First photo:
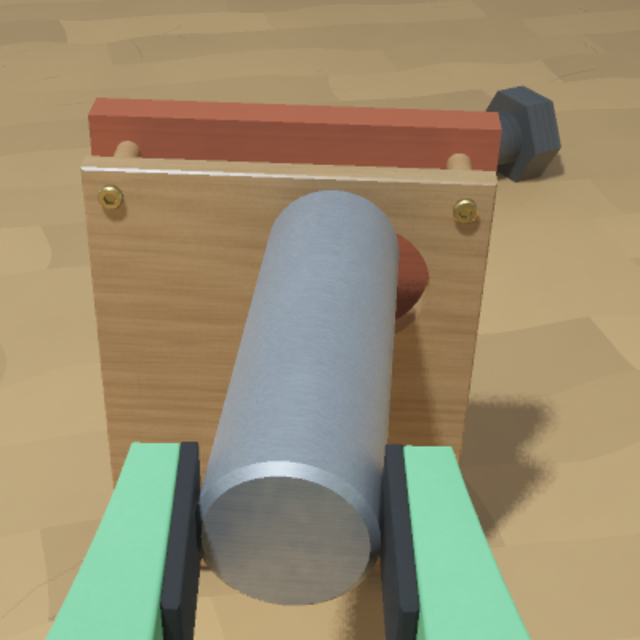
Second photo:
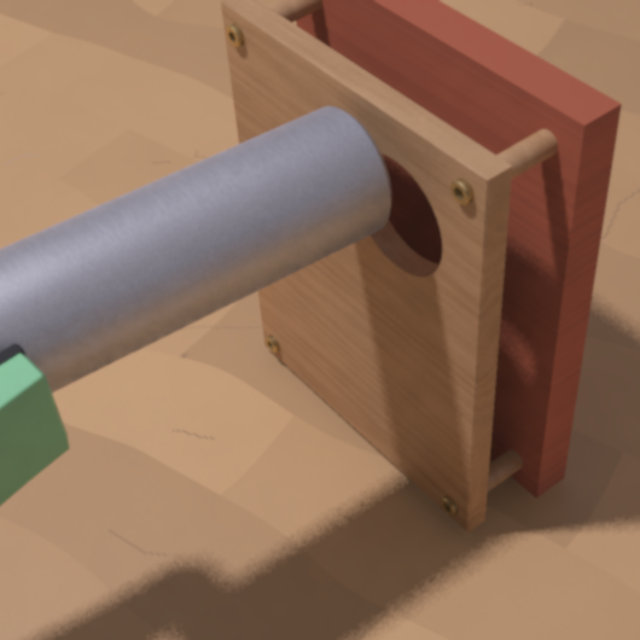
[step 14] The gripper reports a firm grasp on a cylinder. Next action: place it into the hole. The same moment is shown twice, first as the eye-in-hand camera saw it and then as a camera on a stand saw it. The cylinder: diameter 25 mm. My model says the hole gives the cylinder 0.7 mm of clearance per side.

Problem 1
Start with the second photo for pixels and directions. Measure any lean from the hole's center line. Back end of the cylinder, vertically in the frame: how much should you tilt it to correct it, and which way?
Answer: 3°, down
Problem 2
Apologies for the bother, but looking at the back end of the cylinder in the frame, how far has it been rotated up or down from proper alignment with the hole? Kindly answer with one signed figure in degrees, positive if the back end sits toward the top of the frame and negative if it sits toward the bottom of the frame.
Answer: +3°
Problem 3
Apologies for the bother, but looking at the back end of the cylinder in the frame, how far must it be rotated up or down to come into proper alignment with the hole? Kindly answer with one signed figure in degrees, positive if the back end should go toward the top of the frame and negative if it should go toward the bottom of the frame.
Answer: -3°
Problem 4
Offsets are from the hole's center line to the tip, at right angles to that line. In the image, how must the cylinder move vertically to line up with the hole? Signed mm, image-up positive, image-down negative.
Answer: -11.6 mm
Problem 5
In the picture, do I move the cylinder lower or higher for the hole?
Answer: Move it lower in the picture.
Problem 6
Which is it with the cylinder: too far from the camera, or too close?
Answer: Too close to the camera, 3.3 mm.
